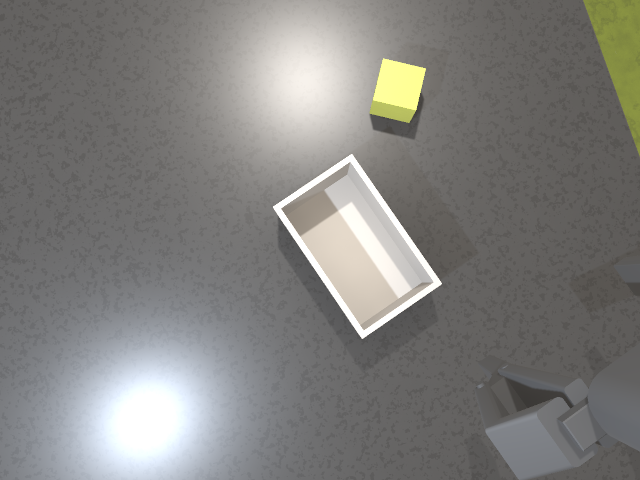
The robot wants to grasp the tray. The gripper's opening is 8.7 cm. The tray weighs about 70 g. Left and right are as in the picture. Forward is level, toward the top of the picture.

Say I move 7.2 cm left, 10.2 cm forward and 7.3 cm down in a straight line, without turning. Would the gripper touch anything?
No
